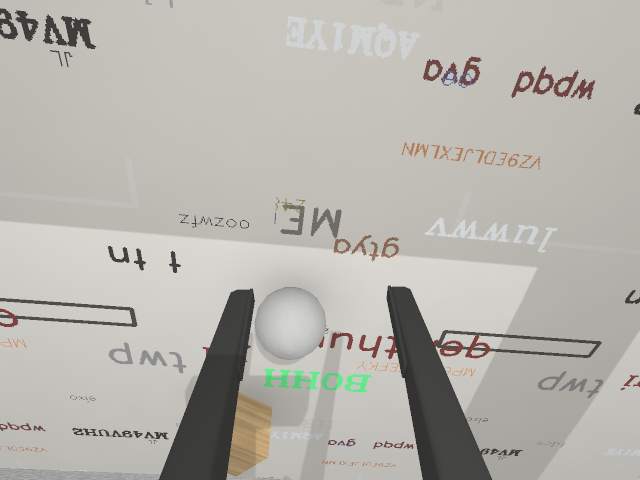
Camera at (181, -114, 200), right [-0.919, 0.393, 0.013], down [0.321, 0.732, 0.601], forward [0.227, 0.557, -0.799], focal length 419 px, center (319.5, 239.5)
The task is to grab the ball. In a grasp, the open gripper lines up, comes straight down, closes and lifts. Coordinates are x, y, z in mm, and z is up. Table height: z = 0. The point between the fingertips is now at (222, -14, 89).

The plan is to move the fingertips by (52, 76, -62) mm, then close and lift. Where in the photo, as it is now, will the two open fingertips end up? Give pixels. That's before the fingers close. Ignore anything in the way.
(250, 329) and (330, 327)

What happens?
It's held firmly, and lifts cleanly.
